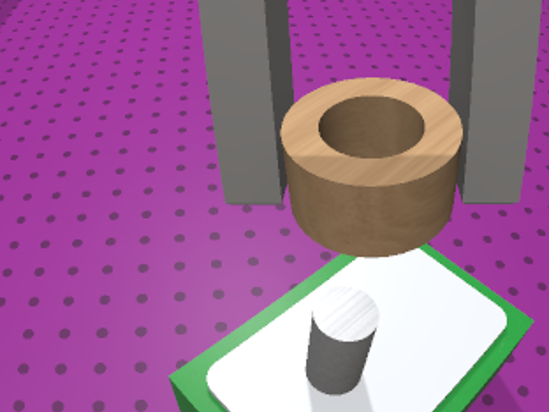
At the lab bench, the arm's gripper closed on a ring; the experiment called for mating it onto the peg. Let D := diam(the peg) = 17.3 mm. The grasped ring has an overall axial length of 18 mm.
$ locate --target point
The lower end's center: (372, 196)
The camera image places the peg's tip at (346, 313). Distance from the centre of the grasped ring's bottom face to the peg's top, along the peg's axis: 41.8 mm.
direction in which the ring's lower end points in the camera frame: [0.04, 0.76, 0.65]
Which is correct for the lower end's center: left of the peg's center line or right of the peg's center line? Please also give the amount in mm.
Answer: right, 0.2 mm
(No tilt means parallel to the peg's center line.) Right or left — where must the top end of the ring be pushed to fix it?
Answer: It must be pushed to the right.
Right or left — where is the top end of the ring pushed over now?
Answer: It is pushed over to the left.
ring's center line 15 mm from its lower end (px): (371, 136)
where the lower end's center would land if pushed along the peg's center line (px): (347, 312)
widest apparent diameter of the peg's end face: 67 px
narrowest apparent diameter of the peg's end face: 54 px
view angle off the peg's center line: 34°
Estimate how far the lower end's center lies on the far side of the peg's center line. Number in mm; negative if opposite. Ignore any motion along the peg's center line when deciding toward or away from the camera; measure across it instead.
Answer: 0.4
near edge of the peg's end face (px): (340, 340)
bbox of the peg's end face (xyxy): [313, 286, 379, 341]
